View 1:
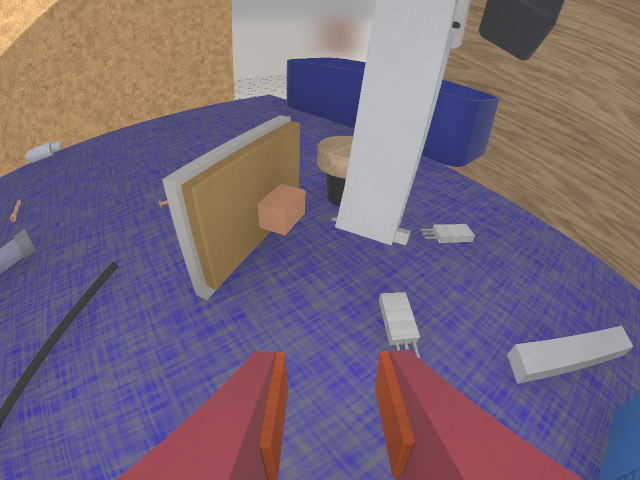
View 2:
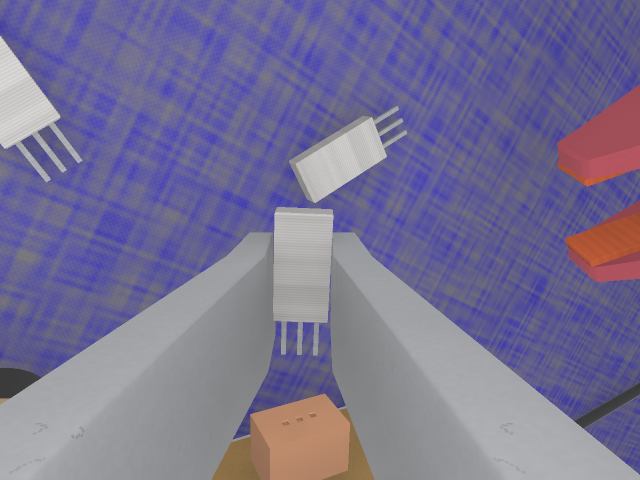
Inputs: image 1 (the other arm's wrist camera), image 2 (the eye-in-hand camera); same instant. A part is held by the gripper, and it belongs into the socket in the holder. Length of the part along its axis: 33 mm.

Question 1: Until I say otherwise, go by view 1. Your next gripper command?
Roll the part 27° anticlockwise, as seen from its rear end. Move the part 2 mm toward the bottom of the picture. Then guide it straight in.
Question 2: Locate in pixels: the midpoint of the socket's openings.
(295, 212)
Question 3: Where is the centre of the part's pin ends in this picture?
(334, 218)
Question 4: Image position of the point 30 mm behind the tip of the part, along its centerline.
(402, 236)
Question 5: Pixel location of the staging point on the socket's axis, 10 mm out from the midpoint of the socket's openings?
(315, 217)
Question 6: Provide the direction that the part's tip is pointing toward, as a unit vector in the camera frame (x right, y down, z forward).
[-0.91, -0.26, 0.32]
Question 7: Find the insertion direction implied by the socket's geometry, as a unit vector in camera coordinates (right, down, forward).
[-0.91, -0.28, 0.29]
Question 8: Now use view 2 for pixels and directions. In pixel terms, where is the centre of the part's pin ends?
(299, 353)
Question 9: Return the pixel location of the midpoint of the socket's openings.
(299, 418)
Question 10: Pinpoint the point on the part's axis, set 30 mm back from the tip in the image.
(303, 223)
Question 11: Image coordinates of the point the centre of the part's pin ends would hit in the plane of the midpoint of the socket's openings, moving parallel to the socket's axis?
(298, 424)
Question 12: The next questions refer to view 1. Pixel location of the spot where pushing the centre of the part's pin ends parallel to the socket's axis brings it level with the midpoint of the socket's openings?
(296, 207)
